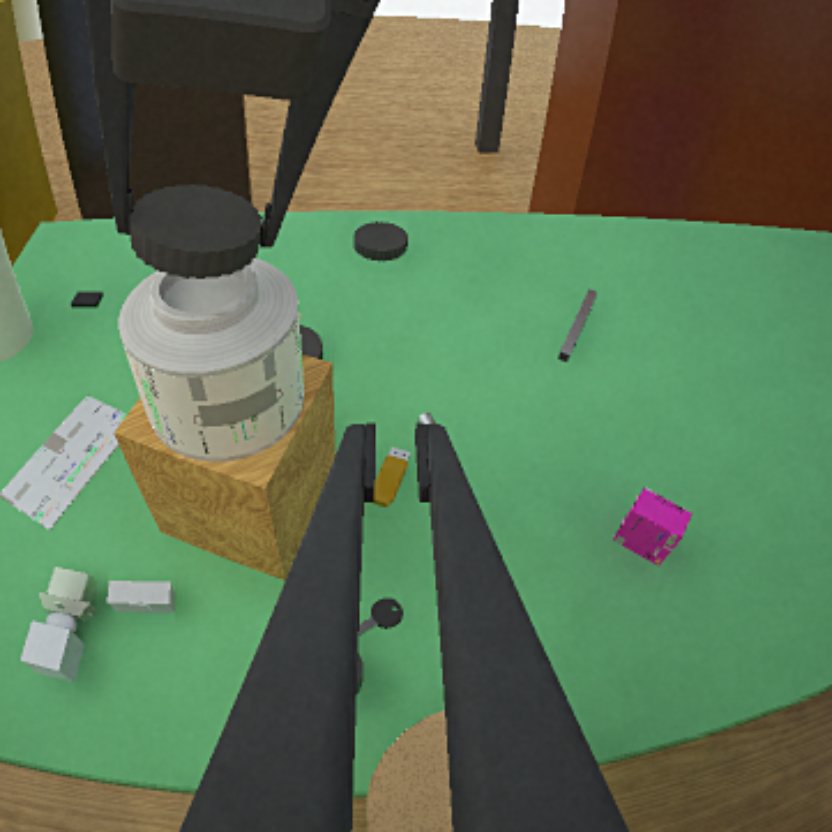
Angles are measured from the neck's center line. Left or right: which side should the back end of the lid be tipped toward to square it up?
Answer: Left

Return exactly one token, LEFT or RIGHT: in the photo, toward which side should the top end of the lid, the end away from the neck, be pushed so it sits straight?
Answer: LEFT

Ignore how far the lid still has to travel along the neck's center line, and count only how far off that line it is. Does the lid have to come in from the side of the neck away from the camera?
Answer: No

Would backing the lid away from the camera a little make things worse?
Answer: No

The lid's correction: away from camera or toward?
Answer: Away from the camera.
